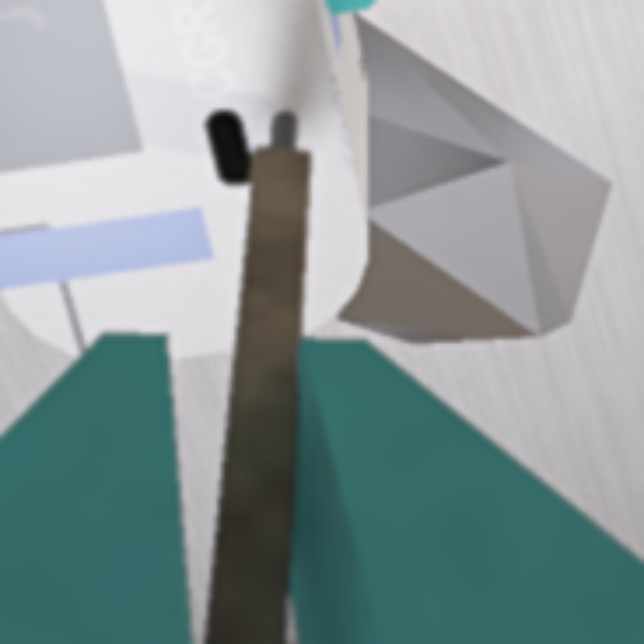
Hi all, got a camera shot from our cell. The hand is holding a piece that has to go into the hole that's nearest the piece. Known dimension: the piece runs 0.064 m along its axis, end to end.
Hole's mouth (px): [229, 148]
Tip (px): [282, 144]
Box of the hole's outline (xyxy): [206, 110, 252, 185]
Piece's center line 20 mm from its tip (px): [266, 350]
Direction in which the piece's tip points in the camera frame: [0.10, -0.49, 0.87]
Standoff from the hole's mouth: 0.9 mm
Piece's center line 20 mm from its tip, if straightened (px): [268, 361]
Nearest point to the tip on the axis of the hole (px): [228, 157]
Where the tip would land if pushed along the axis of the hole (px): [283, 135]
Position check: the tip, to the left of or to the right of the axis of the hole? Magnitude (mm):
2.9 mm right
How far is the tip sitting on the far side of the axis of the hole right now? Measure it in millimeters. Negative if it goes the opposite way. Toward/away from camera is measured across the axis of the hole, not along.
-1.1
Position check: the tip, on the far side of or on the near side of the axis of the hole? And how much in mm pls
1.1 mm to the near side
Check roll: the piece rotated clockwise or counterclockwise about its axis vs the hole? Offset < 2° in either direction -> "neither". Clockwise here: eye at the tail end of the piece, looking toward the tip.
Clockwise
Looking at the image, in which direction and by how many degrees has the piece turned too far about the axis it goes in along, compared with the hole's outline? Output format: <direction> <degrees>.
clockwise 16.0
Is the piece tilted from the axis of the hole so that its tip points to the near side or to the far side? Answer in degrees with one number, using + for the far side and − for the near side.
1.8
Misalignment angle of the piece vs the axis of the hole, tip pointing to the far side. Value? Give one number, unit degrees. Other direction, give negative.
1.8
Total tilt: 1.8°
